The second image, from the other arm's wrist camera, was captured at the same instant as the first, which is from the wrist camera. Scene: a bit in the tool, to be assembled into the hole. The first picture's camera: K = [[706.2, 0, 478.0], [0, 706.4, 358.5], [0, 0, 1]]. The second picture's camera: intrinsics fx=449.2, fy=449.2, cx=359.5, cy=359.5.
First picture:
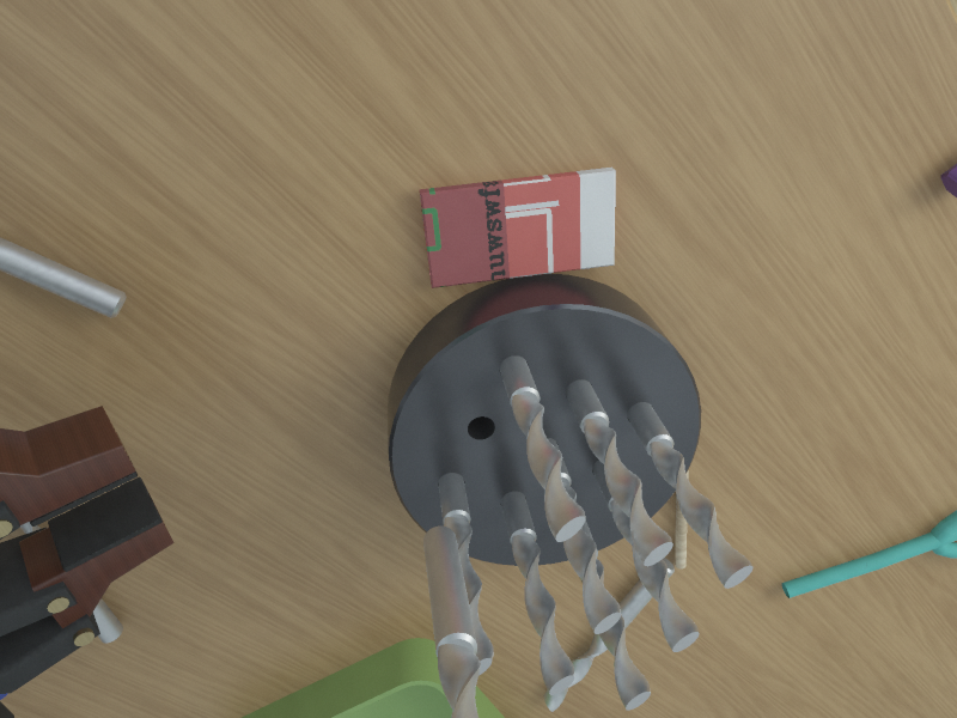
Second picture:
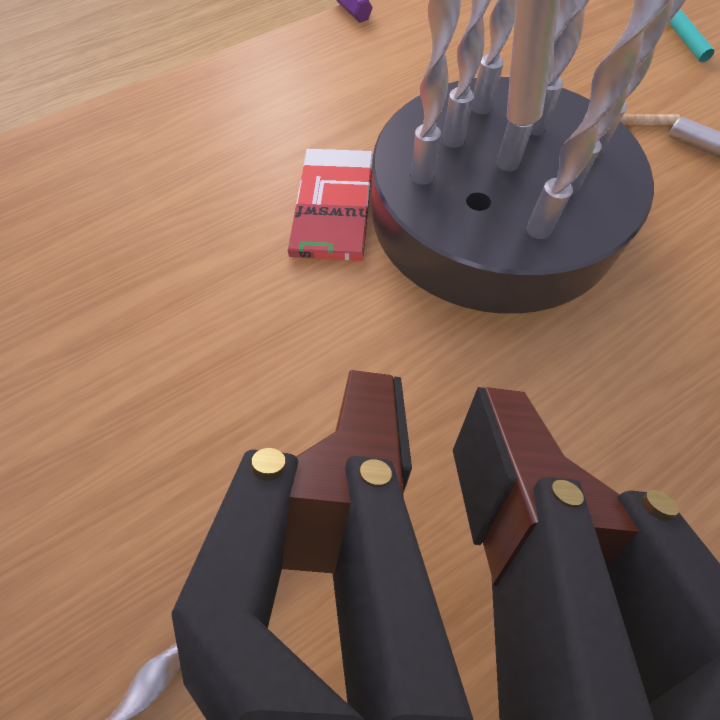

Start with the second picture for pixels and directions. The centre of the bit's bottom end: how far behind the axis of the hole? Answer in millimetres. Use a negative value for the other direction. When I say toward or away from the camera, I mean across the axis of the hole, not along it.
-16
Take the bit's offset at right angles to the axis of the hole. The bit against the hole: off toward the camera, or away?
toward the camera
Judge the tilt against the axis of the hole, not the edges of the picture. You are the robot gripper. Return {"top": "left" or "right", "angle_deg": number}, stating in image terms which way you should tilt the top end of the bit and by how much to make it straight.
{"top": "right", "angle_deg": 11}
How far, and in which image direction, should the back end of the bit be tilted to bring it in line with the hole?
11° to the right
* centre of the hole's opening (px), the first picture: (481, 428)
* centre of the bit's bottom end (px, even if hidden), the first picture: (439, 538)
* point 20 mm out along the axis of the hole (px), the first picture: (490, 467)
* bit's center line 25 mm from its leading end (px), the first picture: (449, 600)
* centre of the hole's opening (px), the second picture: (478, 201)
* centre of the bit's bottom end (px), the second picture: (524, 117)
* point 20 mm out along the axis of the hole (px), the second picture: (492, 152)
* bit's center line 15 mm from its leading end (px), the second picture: (531, 52)
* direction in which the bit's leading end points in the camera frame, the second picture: [0.20, 0.47, 0.86]
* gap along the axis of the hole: 44 mm
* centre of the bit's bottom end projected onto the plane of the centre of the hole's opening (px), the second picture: (483, 239)
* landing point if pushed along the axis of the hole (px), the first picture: (427, 438)
